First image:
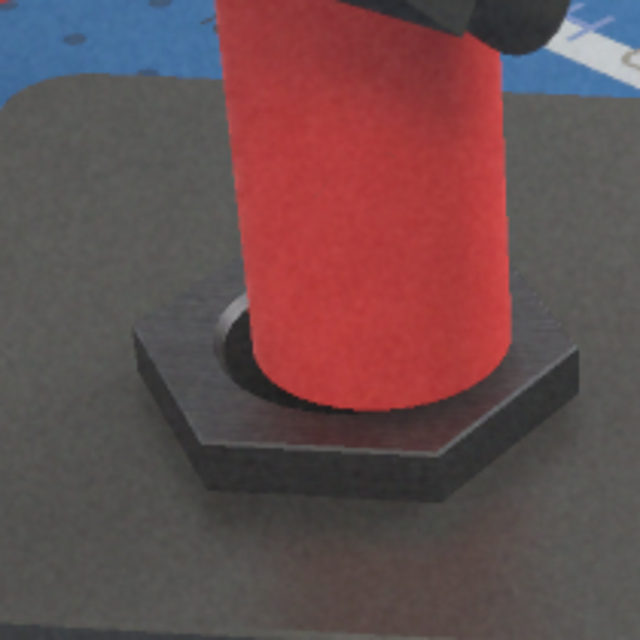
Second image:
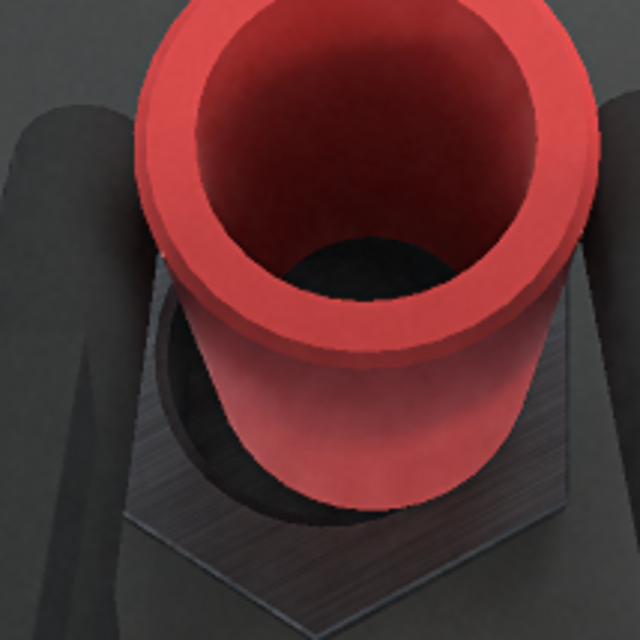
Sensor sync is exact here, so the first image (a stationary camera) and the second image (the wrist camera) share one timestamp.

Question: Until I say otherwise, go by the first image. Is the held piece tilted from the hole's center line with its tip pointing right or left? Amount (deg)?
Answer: right, 0.2 degrees
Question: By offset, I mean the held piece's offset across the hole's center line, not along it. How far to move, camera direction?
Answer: 2.9 mm away from the camera.
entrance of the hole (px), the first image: (353,333)
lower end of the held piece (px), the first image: (382,336)
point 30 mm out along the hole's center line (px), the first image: (337,119)
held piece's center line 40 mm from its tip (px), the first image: (360,42)
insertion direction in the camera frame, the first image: [-0.01, 0.77, 0.63]
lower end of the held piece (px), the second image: (371,349)
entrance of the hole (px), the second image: (326,351)
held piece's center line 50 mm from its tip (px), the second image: (367,215)
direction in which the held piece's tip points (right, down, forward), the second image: [0.04, 0.33, 0.94]
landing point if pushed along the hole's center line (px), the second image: (371,351)
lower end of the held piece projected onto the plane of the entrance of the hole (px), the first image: (382,344)
